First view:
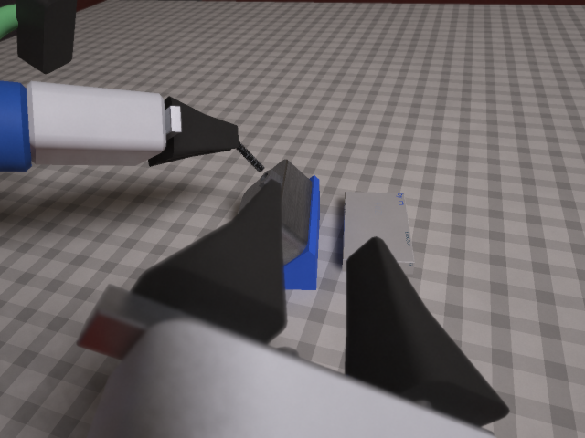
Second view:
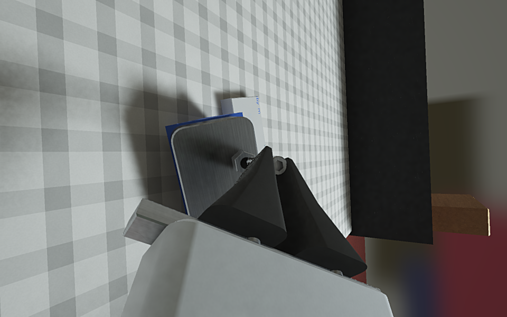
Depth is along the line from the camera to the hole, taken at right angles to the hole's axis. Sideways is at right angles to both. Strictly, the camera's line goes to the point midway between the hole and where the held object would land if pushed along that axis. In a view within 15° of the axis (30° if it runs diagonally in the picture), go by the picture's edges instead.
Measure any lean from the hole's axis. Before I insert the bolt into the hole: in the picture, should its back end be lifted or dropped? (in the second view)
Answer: Dropped

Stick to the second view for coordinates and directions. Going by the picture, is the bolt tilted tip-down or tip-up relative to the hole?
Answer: tip-down

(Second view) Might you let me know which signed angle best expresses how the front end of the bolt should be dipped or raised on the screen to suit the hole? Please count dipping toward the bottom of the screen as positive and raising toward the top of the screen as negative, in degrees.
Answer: -6°

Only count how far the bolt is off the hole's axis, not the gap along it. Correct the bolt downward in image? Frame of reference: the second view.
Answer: Yes

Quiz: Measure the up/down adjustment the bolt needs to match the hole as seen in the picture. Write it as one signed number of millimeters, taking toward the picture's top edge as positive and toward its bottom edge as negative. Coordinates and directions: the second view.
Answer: -2.4 mm

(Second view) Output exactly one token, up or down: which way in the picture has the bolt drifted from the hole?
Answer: up
